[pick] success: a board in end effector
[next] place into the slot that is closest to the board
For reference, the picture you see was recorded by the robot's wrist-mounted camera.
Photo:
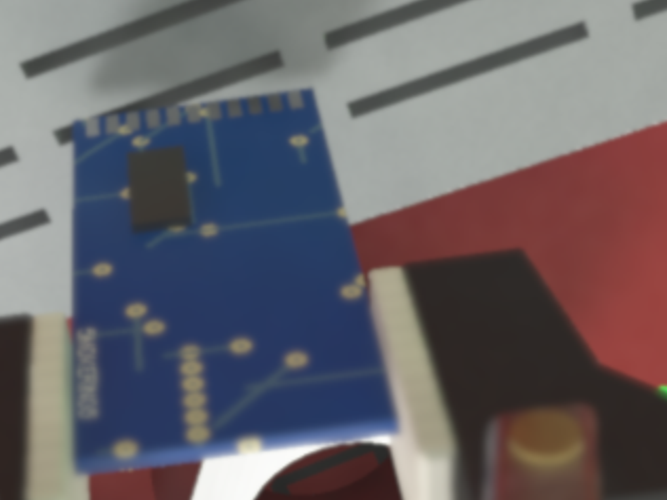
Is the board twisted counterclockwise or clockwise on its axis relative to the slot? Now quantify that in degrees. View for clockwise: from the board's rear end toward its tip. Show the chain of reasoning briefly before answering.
Across its tip, its midline runs from [73, 126] to [313, 93]
Matched to the slot, that would run from [82, 151] to [307, 67]
So it's rolled about 14° clockwise
Final answer: Clockwise, 14 degrees
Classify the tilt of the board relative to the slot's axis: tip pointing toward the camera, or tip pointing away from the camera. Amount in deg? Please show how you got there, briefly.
Tip at [193, 110]
50 mm back along its center line: [233, 426]
If it were straight, that would be at [208, 433]
The difference has a component of 6.5 px toward the camera
At about 10.33 px/mm, that's 6.5 / 10.33 = 0.6 mm
Its rear end leans asin(0.6 / 50) = 1° that way, so its tip points away from the camera
Final answer: Away, 1 degree
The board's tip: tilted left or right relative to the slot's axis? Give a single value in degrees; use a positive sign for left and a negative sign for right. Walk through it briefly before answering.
Tip at [193, 110]
50 mm back along its center line: [233, 426]
If it were straight, that would be at [208, 433]
The difference has a component of 25.2 px right
At about 13.47 px/mm, that's 25.2 / 13.47 = 1.9 mm
Its rear end leans asin(1.9 / 50) = 2° that way, so its tip points left
Final answer: 2
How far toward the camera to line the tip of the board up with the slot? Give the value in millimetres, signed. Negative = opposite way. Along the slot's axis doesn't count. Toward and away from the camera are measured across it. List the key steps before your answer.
Tip at [193, 110], slot at [166, 99]
Gap along the axis ≈ 2.0 mm
Pushed straight in, it lands at [192, 100]
Its miss has a component of 2.3 px away from the camera
Scale that way ≈ 9.02 px/mm
Offset = 2.3 / 9.02 = 0.3 mm
Final answer: 0.3
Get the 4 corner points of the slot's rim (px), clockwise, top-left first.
[51, 130], [278, 49], [285, 66], [59, 146]
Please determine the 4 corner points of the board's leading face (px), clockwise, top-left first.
[72, 119], [312, 86], [313, 101], [75, 133]
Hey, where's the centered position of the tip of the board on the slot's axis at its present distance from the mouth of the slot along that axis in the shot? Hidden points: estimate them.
[167, 108]
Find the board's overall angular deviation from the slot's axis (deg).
2 degrees
